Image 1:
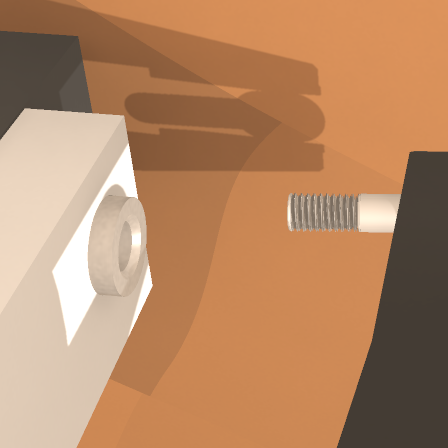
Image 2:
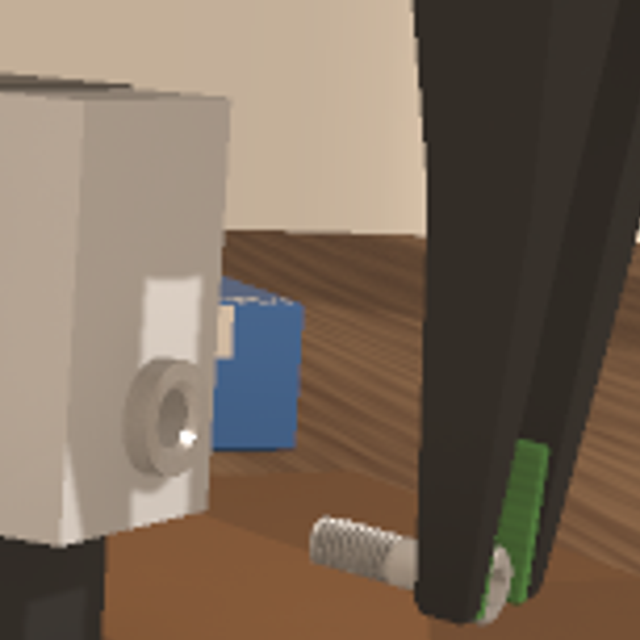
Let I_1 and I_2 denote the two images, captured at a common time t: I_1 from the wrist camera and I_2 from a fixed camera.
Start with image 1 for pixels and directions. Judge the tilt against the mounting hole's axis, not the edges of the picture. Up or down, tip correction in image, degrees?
Up 4°
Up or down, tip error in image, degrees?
Down 4°
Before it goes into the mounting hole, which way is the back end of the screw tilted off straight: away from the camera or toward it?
The back end is tilted 4° away from the camera.
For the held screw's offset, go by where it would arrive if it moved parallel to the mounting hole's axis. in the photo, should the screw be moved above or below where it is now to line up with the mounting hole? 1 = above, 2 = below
2
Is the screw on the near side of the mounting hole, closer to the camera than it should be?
No
